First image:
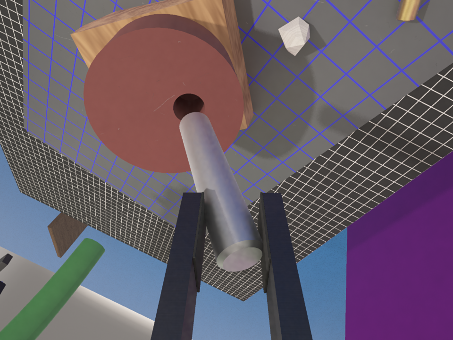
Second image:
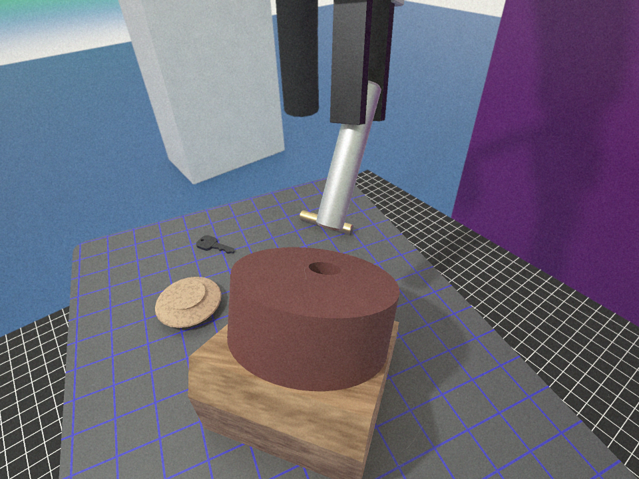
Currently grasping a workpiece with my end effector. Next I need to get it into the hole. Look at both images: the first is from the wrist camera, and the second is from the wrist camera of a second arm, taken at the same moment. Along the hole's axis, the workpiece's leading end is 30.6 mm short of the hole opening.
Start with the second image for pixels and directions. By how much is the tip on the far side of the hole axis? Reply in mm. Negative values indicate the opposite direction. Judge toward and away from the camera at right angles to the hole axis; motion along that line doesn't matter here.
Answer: 4.8

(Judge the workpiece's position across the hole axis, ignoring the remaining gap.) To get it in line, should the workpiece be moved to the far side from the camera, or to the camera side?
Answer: To the camera side, 4.8 mm.

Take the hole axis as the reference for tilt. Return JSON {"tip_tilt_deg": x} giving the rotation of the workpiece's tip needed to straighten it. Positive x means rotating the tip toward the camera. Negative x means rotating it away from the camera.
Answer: {"tip_tilt_deg": -7}

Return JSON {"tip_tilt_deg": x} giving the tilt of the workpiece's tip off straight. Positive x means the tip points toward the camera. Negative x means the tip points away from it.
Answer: {"tip_tilt_deg": 7}

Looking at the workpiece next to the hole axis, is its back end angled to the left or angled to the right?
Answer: right

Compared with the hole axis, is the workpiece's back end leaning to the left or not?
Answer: no
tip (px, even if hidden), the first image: (194, 124)
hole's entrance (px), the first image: (189, 108)
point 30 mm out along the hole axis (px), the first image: (189, 128)
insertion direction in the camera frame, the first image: [-0.10, -0.62, 0.78]
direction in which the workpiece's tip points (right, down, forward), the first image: [-0.27, -0.64, 0.72]
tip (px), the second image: (328, 227)
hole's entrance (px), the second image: (324, 268)
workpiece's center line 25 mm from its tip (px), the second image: (337, 194)
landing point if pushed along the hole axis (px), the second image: (323, 265)
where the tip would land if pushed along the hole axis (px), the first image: (194, 104)

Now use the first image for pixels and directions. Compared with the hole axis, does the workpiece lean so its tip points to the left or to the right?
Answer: left

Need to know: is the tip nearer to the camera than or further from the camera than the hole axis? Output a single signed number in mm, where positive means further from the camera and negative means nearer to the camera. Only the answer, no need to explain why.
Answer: -3.4

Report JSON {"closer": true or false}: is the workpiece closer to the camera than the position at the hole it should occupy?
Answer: {"closer": true}
